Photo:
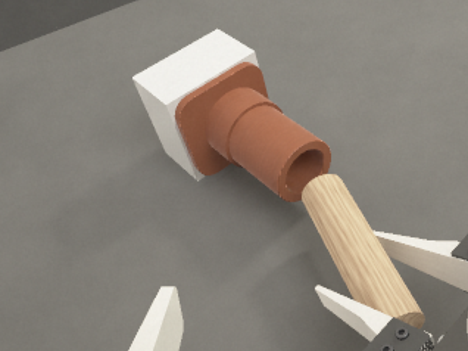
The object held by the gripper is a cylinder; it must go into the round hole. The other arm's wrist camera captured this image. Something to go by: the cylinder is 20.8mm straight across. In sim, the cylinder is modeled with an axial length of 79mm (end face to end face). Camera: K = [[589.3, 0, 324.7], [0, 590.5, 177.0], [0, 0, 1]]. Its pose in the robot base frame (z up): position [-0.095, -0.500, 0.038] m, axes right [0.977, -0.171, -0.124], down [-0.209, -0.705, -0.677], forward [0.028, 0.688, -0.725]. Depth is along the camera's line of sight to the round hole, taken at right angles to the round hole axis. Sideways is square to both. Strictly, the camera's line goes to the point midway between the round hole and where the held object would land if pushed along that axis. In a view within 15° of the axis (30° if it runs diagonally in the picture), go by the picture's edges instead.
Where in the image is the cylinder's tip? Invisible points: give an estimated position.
[322, 191]

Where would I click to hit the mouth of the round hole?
[305, 172]

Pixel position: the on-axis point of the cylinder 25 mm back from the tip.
[343, 228]

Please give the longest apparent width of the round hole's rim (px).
50

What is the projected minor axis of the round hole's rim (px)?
29

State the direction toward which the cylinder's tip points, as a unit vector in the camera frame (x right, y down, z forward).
[-0.38, -0.65, 0.66]

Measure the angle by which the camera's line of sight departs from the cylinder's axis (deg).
50

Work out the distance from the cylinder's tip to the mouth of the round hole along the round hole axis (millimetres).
15

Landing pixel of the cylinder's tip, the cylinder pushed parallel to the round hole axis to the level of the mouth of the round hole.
[301, 175]

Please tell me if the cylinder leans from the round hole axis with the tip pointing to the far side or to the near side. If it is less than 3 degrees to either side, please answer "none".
far side

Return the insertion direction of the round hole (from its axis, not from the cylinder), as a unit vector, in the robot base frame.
[-0.53, 0.84, 0.00]

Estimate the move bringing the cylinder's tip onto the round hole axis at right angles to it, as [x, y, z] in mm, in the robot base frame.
[2.4, 1.5, 0.0]

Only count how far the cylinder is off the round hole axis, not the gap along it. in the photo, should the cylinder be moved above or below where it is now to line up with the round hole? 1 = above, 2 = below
1

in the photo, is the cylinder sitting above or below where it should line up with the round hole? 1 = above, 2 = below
2

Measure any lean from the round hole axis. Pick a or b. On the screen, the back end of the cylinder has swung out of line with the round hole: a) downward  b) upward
a

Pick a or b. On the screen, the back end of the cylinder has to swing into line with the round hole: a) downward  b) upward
b

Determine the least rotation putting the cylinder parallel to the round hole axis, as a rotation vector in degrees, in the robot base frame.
[0, 0, 20]
